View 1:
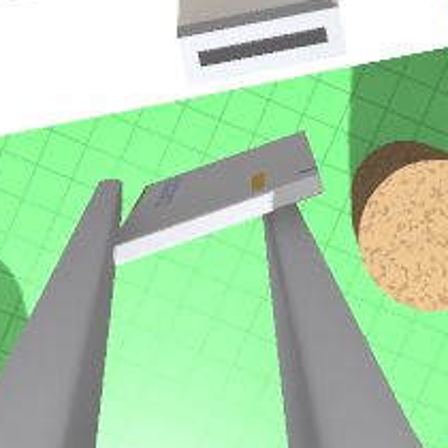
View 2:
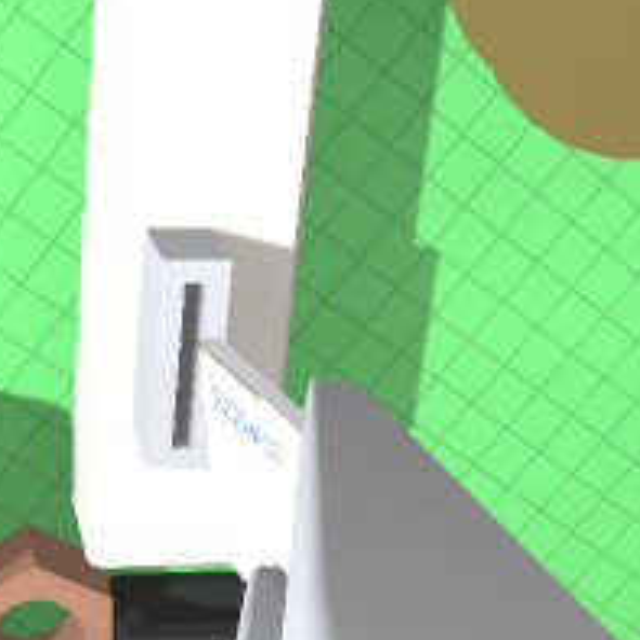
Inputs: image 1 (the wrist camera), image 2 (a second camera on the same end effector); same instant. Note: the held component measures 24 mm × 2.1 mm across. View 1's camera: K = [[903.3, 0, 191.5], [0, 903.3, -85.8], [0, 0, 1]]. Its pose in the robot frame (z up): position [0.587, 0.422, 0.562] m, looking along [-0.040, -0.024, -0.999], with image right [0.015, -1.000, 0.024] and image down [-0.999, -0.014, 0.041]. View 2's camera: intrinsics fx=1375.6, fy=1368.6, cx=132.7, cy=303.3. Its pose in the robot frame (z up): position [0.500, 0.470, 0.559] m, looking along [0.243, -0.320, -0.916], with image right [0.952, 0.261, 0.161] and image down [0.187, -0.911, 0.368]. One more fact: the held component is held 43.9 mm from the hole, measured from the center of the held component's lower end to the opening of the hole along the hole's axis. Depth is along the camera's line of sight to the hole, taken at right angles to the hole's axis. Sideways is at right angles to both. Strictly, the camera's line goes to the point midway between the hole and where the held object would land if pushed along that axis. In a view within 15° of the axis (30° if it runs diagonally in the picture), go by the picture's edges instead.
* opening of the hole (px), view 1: (263, 46)
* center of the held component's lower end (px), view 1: (227, 164)
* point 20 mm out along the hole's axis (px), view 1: (275, 68)
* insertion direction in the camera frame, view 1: [-0.02, -0.04, 1.00]
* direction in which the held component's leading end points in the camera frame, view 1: [0.08, 0.09, 0.99]
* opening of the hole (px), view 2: (188, 367)
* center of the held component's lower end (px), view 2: (217, 444)
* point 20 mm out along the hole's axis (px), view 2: (220, 433)
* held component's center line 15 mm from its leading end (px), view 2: (275, 505)
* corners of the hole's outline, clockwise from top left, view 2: (184, 283), (206, 282), (192, 448), (171, 448)
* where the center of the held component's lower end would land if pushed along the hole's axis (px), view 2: (146, 293)
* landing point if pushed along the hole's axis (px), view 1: (213, 91)
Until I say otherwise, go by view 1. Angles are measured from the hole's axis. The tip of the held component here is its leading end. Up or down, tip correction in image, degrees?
Up 7°
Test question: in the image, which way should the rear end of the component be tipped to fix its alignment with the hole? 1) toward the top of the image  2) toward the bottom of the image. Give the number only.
2
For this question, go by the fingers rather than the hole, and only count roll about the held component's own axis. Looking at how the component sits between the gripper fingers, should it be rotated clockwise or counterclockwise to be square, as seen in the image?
Clockwise
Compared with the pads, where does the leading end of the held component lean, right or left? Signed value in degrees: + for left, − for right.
-4
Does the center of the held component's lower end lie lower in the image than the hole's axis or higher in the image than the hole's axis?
lower
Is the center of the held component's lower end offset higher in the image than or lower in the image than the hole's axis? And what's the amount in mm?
lower, 8.6 mm
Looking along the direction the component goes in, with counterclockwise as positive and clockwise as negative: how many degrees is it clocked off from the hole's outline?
9°
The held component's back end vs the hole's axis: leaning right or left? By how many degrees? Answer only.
left, 6°
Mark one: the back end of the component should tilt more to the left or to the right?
right
